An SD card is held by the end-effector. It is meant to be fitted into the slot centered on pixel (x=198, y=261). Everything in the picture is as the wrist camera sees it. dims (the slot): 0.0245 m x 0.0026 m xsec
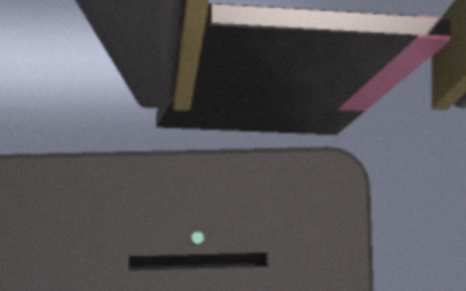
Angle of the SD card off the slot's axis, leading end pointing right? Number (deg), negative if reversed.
-6
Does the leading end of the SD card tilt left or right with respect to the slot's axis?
Left
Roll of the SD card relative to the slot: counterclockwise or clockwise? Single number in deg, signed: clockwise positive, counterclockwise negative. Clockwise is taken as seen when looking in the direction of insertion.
2
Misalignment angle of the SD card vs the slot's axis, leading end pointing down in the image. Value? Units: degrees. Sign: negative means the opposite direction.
0
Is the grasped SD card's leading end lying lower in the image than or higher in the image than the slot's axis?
Higher
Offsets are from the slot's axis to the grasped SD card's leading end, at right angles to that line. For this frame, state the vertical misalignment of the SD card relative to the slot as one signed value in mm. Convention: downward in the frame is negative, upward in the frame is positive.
+11.6 mm
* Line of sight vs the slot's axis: 10°
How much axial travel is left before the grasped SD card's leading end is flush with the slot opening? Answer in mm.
Hard to tell from nearly end-on: about 38 to 55 mm. A look from the side would help.
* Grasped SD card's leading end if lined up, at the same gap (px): (229, 213)
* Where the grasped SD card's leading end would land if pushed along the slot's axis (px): (211, 195)
